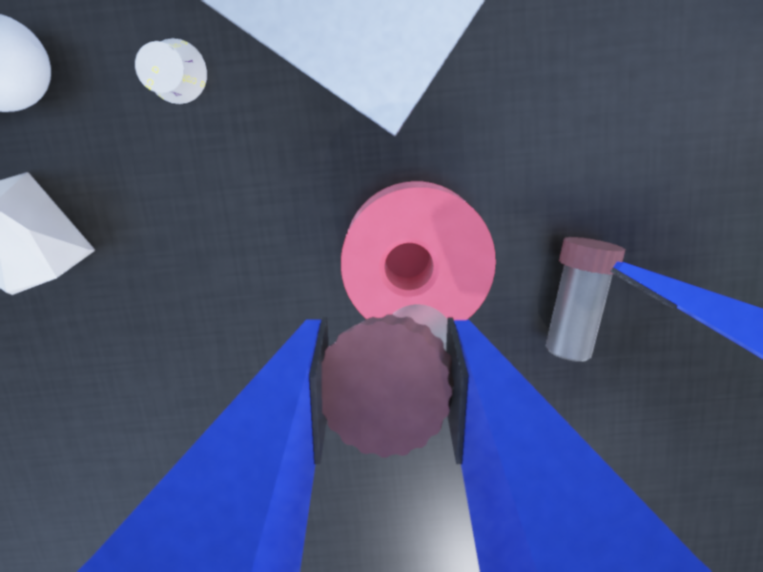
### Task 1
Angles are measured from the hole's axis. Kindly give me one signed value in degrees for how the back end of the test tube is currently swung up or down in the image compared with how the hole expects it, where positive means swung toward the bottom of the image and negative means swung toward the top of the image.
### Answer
-12°

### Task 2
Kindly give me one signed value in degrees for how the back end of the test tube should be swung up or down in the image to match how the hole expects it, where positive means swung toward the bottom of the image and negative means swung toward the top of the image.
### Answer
+12°

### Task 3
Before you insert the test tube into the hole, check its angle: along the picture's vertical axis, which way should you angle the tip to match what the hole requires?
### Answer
Up

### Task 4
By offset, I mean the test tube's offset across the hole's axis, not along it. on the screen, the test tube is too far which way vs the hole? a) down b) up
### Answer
b

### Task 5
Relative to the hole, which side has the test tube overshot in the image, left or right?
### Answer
Left

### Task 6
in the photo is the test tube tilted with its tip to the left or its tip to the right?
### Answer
right
